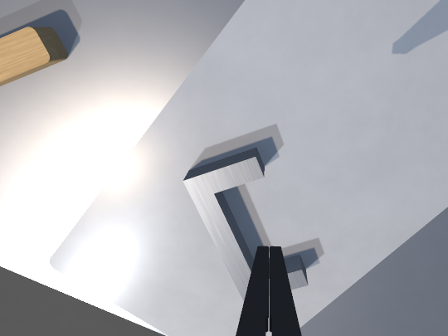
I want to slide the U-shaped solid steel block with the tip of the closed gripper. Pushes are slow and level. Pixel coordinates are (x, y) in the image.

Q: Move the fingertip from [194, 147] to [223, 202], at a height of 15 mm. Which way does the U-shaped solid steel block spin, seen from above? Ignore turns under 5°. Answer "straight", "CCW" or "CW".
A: straight
